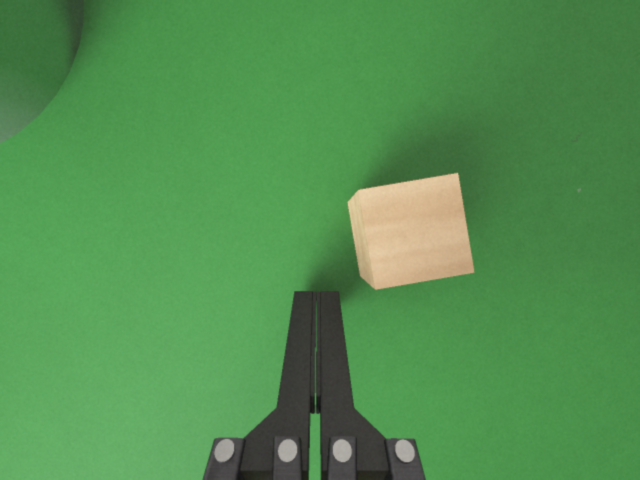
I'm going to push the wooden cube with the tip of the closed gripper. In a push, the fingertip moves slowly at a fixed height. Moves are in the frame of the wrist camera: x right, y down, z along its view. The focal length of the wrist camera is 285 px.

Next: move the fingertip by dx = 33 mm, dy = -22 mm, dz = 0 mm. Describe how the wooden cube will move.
It slides, and turns counterclockwise by about 40° (seen from above).

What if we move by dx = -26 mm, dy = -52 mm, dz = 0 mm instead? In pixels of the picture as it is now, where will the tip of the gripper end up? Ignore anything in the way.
(251, 174)
